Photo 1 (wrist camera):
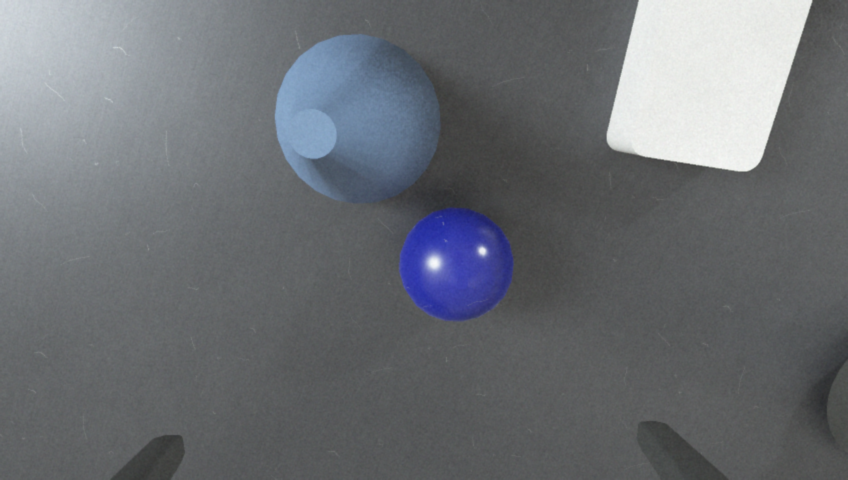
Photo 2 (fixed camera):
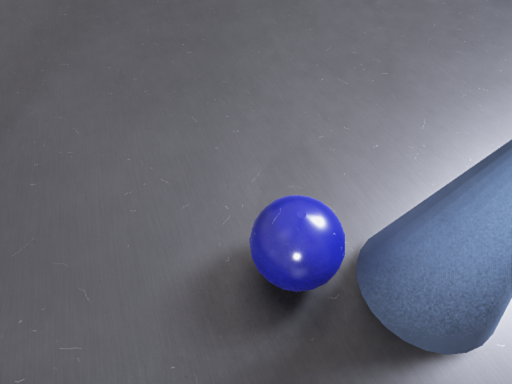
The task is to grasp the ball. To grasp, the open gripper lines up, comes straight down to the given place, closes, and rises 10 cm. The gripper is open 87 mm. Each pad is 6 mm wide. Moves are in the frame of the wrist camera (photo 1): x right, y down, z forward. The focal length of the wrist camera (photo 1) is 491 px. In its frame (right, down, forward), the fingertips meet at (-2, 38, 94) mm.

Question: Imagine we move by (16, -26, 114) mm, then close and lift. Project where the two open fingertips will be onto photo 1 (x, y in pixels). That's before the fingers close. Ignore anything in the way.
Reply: (354, 269) and (559, 265)

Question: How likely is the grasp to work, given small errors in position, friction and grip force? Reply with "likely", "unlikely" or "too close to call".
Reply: likely
